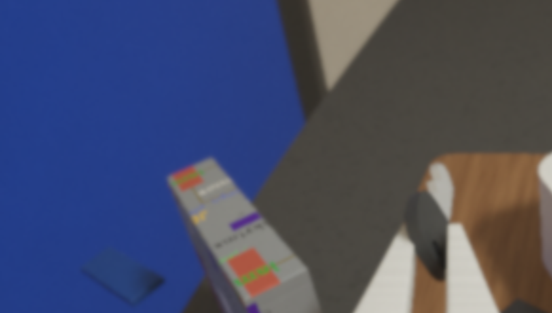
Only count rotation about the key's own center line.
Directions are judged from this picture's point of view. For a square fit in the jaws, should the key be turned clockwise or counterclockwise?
clockwise
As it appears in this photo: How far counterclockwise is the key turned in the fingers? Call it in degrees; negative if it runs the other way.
28
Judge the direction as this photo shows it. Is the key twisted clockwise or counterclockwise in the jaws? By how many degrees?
counterclockwise, 28 degrees
